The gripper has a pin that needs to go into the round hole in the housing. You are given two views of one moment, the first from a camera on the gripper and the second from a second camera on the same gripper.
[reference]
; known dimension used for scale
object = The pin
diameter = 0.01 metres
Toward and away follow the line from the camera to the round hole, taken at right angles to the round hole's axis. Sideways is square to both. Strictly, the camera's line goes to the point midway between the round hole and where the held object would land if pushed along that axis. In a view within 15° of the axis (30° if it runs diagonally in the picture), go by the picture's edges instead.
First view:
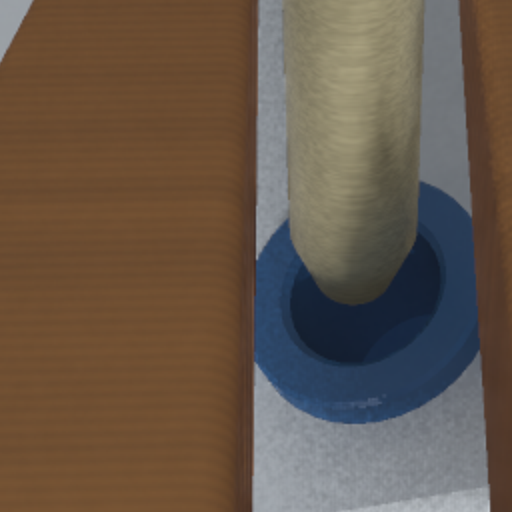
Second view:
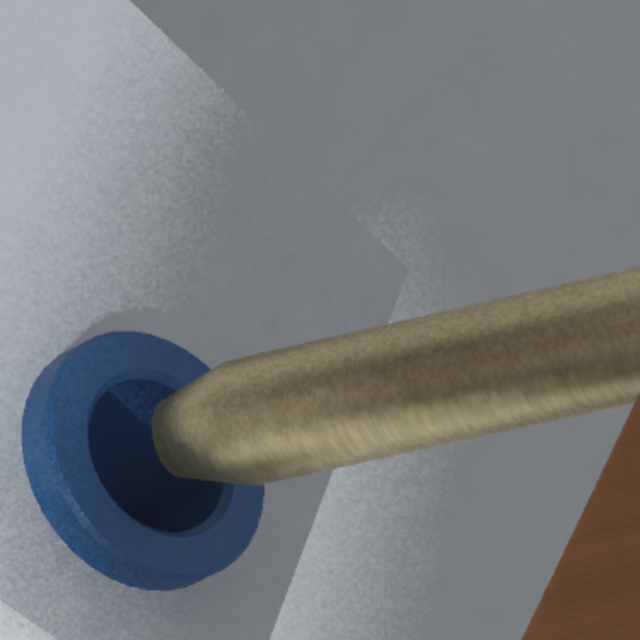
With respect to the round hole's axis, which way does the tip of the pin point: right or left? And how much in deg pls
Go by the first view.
20° left
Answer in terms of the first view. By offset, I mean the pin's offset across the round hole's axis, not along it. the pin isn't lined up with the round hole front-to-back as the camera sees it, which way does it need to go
forward, toward the camera
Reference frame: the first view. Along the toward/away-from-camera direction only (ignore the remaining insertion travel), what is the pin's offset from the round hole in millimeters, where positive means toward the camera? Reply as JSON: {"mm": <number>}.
{"mm": -0.7}
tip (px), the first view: (353, 272)
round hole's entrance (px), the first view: (362, 286)
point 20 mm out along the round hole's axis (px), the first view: (276, 157)
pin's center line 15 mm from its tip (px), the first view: (353, 151)
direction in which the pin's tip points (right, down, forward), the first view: [-0.02, 0.74, 0.68]
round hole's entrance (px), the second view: (163, 452)
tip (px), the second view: (173, 438)
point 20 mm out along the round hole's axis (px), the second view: (345, 361)
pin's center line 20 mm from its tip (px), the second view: (411, 385)
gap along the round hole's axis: 1.2 mm
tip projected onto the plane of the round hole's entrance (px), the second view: (163, 443)
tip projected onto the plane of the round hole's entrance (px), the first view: (358, 279)
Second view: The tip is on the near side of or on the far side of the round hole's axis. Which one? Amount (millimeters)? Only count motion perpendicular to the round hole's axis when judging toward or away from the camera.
0.4 mm to the far side
